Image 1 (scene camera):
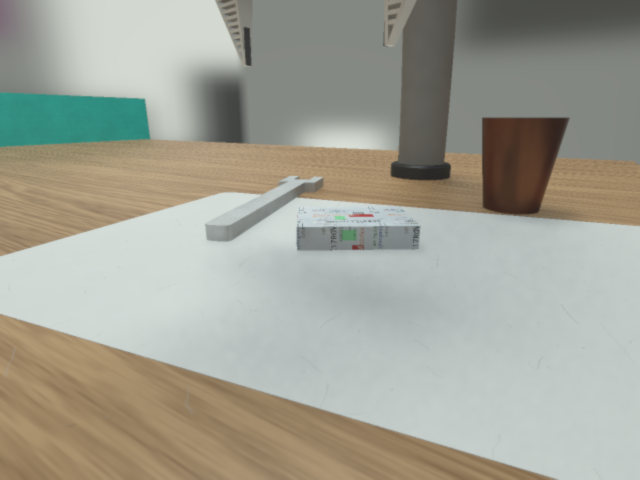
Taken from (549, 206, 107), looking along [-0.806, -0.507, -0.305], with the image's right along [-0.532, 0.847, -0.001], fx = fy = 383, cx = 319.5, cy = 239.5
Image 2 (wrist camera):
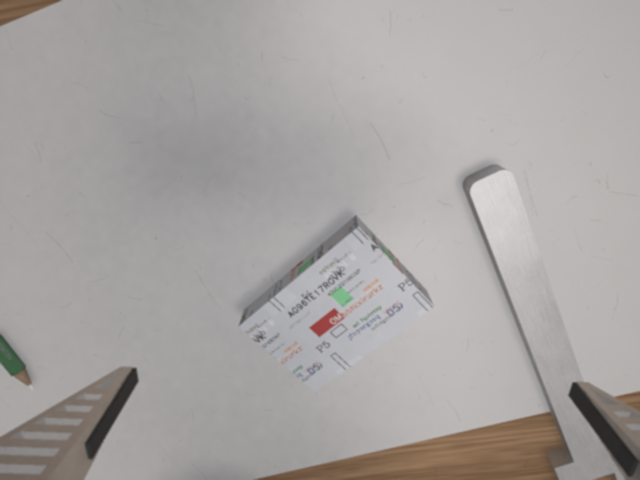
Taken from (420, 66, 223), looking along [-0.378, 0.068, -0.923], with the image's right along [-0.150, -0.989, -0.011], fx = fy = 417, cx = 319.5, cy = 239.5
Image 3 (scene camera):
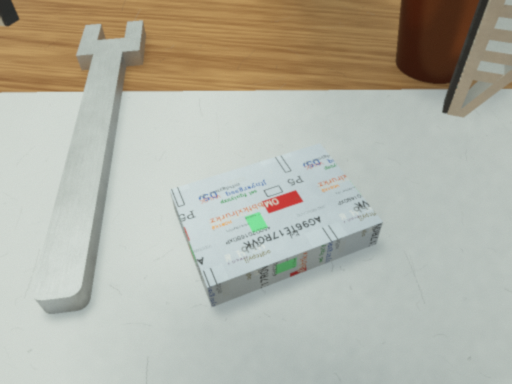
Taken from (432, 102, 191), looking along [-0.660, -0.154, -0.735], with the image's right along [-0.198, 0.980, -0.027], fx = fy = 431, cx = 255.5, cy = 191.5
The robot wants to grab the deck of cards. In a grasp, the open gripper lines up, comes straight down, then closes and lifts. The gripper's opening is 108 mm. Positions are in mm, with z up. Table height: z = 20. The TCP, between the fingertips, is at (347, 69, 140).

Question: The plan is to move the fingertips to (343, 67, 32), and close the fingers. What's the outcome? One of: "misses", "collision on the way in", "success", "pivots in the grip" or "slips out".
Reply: slips out

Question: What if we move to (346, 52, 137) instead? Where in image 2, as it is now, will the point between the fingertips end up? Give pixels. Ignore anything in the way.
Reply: (420, 370)

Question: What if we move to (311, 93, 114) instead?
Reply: (292, 420)

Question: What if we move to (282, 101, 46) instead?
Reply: (297, 360)
